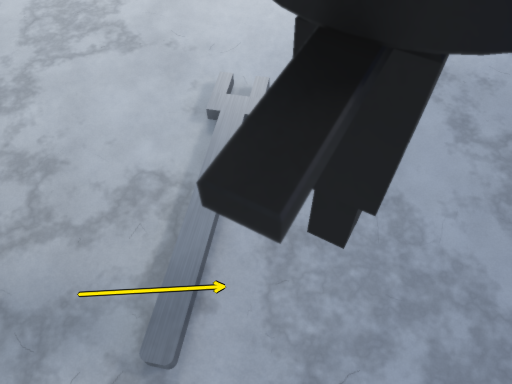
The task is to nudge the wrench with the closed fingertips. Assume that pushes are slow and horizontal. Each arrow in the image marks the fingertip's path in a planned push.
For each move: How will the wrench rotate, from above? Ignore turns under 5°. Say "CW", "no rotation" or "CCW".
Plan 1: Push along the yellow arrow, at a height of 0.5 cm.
CCW
